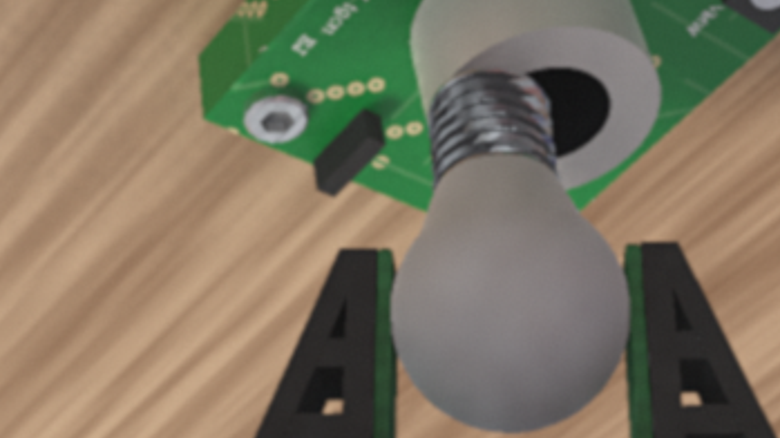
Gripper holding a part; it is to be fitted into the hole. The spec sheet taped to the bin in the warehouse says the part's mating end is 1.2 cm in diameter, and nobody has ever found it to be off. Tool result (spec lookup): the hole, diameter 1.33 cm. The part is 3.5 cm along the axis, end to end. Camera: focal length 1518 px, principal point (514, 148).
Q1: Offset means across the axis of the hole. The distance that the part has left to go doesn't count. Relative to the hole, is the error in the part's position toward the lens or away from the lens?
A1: Toward the lens

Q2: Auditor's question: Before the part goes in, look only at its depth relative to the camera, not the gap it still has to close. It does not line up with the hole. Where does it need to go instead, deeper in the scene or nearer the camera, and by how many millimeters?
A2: Deeper in the scene, 4.0 mm

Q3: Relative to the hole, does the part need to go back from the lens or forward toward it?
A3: Back from the lens, 4.0 mm.

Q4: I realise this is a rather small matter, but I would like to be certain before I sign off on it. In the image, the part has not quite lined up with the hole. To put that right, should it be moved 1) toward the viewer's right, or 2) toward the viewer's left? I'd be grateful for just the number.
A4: 1

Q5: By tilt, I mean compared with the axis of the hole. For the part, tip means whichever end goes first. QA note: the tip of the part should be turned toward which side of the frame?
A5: Left

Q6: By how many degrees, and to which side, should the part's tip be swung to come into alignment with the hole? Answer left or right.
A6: 6 degrees, left

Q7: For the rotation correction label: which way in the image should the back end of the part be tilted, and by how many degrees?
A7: Right, 6°
